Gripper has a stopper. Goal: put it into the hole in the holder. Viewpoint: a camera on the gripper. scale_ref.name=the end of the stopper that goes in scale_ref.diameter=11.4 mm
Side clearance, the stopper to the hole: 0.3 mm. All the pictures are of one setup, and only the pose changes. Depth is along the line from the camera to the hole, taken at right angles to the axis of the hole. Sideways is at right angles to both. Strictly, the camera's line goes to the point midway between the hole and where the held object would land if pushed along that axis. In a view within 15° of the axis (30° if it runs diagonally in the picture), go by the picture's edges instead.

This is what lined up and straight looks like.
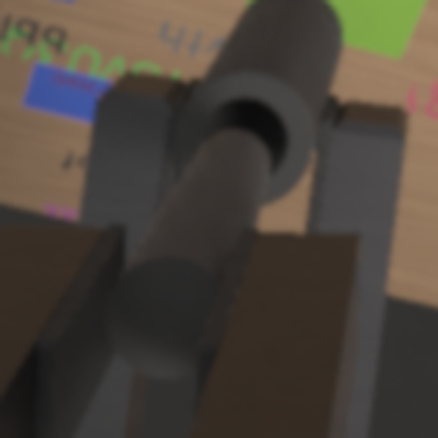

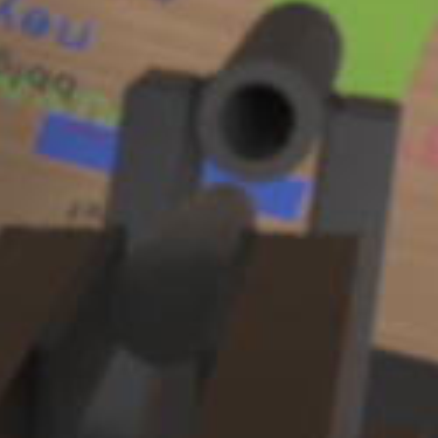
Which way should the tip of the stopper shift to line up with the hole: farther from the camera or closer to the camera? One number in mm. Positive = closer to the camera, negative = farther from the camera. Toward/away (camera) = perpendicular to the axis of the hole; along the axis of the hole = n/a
3.4
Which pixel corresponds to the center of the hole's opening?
(257, 121)
